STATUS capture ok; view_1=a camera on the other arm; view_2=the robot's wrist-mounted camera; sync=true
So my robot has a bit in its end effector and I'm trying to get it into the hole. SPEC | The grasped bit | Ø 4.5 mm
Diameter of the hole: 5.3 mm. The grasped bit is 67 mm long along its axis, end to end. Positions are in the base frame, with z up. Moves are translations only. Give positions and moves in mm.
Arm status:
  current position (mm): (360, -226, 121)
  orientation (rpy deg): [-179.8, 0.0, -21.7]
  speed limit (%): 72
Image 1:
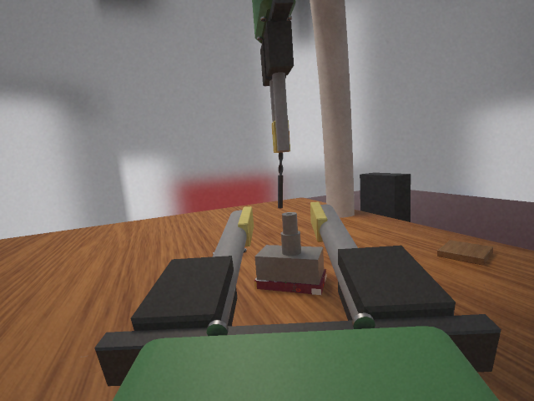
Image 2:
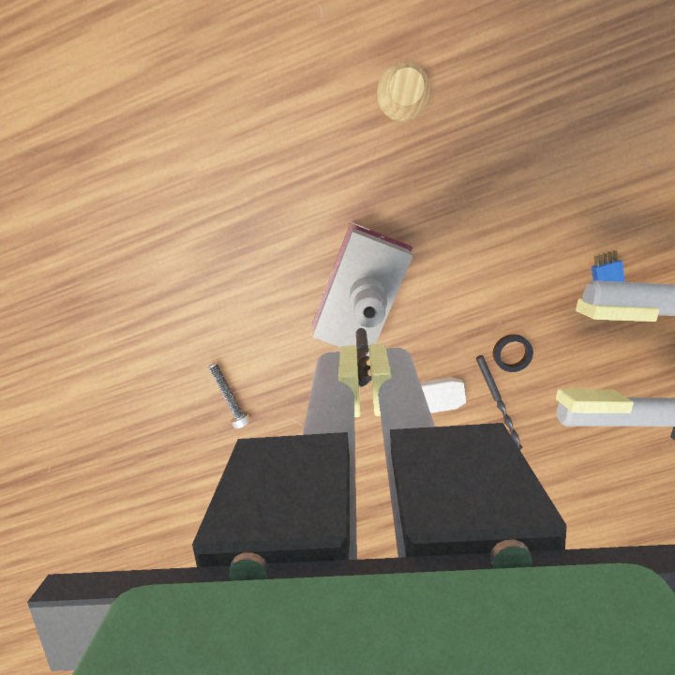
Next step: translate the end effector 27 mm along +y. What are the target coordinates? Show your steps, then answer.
Now at (360, -226, 121)
Move by (0, 27, 0)
x: 360 + 0 = 360
y: -226 + 27 = -199
z: 121 + 0 = 121
Answer: (360, -199, 121)
